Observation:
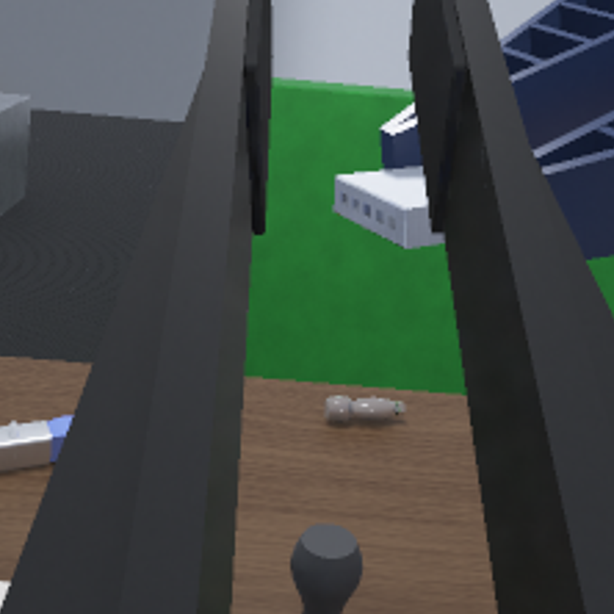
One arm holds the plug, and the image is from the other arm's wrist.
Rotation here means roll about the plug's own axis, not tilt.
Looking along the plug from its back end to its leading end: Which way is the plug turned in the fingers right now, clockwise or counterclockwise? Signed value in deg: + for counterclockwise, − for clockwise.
-6
